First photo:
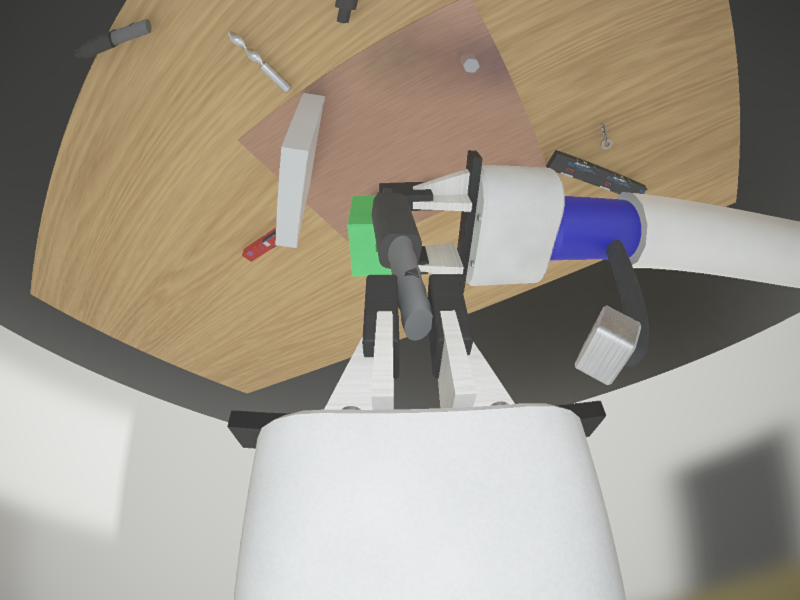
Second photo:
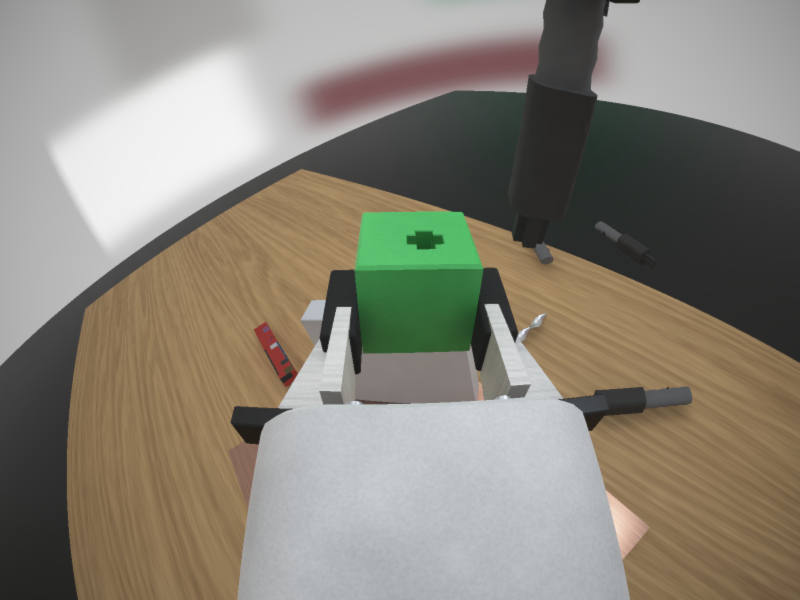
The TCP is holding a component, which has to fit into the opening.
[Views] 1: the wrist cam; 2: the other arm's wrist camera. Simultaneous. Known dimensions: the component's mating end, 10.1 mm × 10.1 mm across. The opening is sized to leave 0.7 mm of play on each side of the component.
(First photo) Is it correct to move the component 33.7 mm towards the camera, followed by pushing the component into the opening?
Not yet. That move goes the wrong way. Tilt the component's rear end 7° left, pivoting on its tip. Roll it 8° counterclockwise, as seen from its rear end. Shift the component 33.7 mm away from the camera. Then guide it straight in.
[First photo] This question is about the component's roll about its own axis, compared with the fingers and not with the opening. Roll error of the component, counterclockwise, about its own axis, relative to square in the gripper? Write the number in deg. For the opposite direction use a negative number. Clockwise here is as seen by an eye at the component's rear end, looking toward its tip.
-8
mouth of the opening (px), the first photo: (385, 248)
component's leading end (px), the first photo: (386, 196)
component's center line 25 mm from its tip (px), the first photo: (392, 219)
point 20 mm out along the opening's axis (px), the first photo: (385, 269)
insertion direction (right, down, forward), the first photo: [-0.02, -0.68, 0.74]
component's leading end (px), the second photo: (526, 239)
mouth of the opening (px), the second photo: (425, 239)
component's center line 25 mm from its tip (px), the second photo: (543, 171)
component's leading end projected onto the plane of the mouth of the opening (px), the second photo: (526, 241)
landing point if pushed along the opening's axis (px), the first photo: (386, 195)
